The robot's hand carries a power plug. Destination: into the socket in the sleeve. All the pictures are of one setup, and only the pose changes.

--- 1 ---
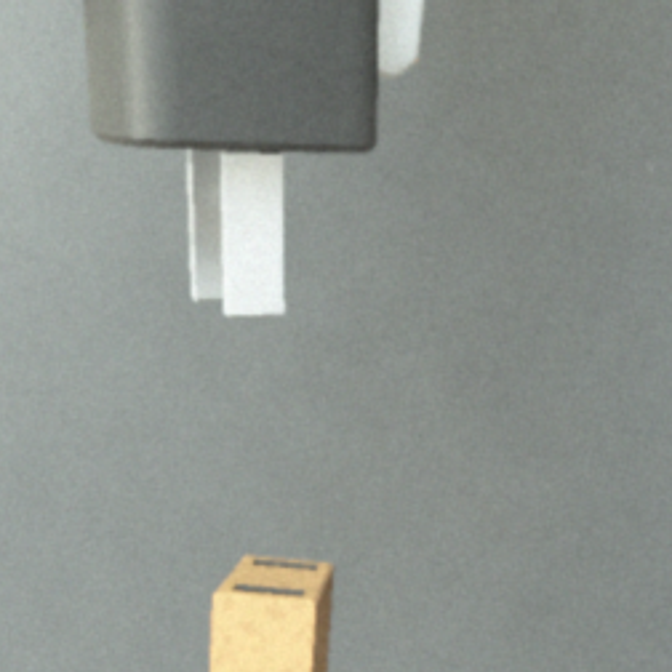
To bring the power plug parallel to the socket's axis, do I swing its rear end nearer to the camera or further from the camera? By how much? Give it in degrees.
Further, 6°
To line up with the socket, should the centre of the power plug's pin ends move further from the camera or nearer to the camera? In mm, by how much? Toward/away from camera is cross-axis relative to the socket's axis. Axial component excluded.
Nearer, 7.4 mm
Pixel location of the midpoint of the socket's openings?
[277, 576]

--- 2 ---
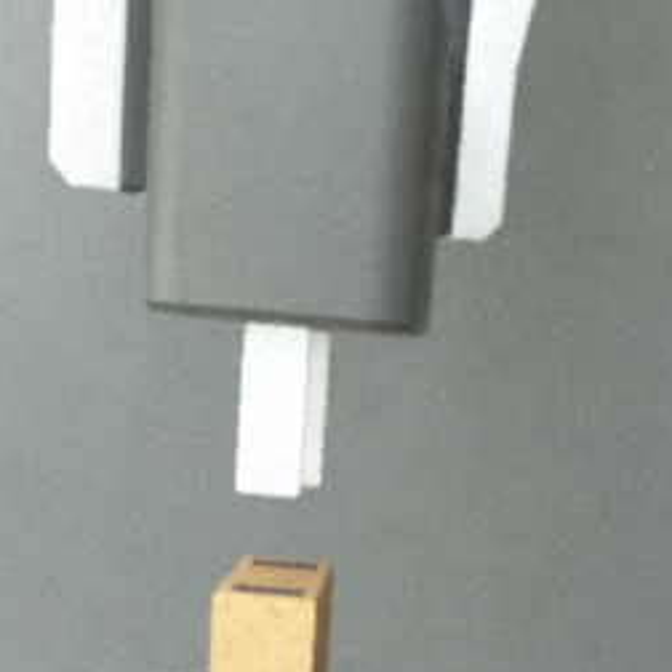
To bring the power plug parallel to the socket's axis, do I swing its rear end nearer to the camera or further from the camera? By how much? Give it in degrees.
Nearer, 4°
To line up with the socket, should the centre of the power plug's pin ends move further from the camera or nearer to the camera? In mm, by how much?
Further, 8.0 mm
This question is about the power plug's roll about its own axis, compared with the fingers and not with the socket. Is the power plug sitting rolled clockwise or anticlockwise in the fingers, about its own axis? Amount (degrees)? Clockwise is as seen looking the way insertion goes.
Clockwise, 31°
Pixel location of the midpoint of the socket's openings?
[277, 576]

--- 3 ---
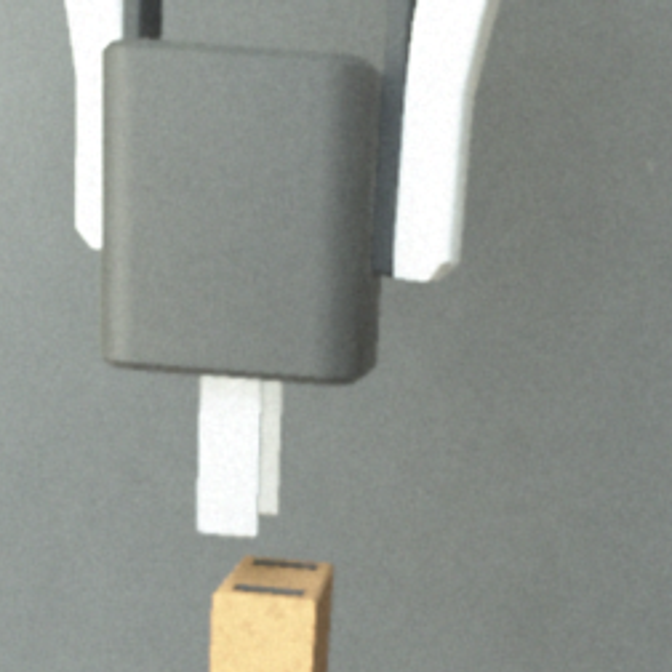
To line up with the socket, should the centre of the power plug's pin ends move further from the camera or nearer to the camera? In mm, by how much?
Further, 0.2 mm
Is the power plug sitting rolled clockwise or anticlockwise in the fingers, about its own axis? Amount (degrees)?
Anticlockwise, 21°
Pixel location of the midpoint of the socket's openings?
[277, 576]

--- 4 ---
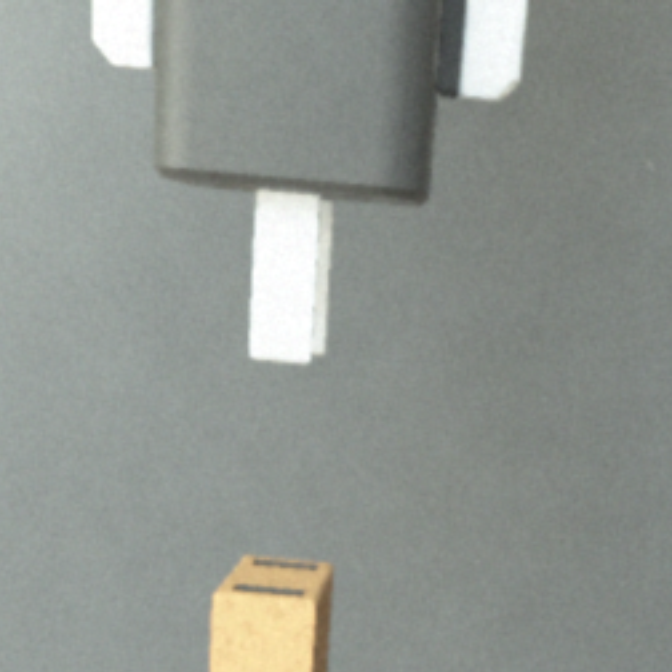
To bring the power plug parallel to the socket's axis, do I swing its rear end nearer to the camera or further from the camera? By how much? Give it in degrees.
0°
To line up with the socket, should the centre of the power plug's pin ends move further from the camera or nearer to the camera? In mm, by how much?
0.0 mm
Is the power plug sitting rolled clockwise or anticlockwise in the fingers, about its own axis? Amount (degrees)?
0°
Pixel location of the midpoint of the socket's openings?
[277, 576]

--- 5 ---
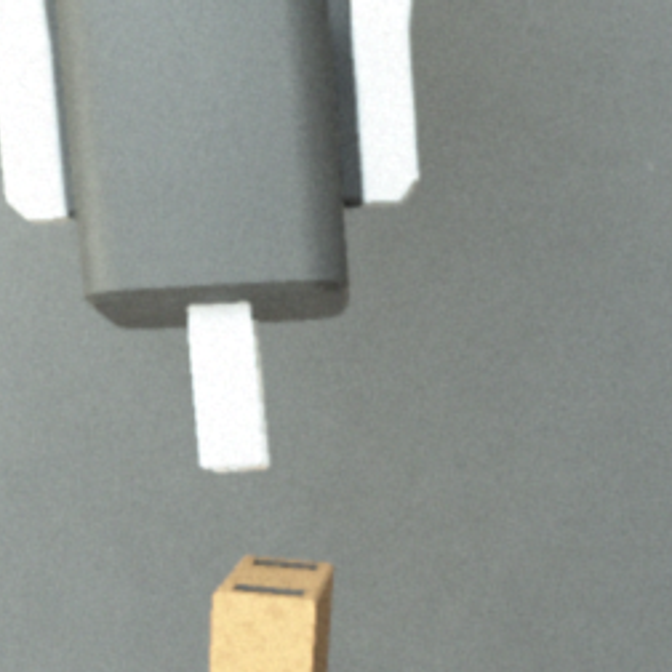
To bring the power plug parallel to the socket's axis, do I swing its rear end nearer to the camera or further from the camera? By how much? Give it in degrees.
Nearer, 11°
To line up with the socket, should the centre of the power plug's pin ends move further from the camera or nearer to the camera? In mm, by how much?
Further, 1.8 mm
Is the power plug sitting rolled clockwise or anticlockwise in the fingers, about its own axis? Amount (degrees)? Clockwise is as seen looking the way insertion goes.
0°
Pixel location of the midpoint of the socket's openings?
[277, 576]

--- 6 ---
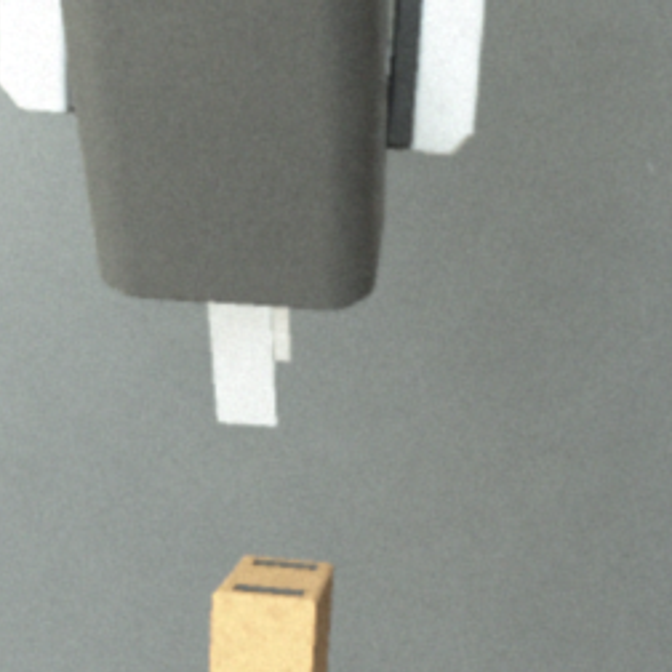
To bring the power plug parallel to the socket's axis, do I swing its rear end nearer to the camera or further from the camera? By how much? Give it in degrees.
Further, 29°
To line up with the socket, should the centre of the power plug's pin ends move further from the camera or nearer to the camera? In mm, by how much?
Nearer, 3.6 mm
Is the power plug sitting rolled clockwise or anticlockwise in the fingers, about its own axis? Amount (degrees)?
Clockwise, 9°
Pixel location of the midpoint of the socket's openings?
[277, 576]

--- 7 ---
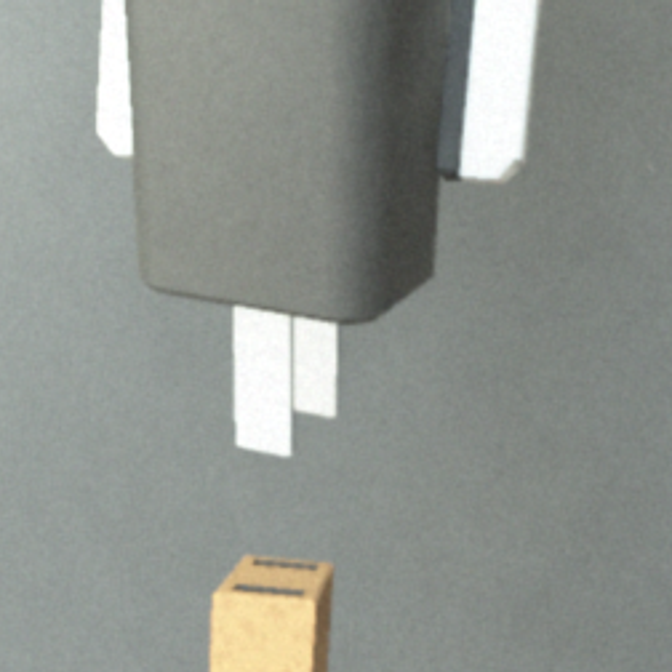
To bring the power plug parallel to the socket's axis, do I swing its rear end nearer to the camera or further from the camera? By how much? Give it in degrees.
Further, 15°
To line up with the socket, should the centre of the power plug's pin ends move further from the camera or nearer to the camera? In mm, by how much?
Nearer, 3.5 mm
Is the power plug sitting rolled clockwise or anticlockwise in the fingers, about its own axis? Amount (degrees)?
Clockwise, 7°
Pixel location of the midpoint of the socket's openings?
[277, 576]

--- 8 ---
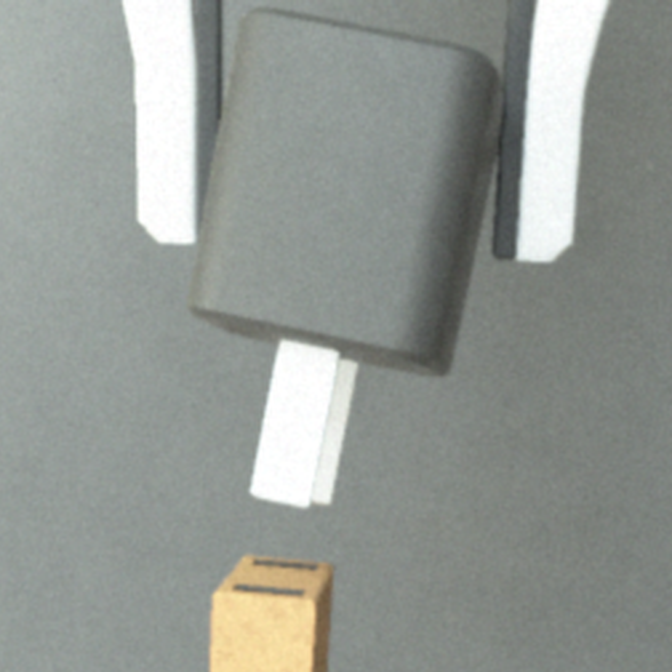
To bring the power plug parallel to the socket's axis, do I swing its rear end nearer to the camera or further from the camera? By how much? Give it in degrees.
Nearer, 7°
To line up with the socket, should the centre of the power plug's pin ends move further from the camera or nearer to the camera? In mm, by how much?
Further, 1.0 mm
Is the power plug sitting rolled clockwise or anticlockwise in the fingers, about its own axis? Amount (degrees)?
Clockwise, 10°
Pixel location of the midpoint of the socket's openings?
[277, 576]
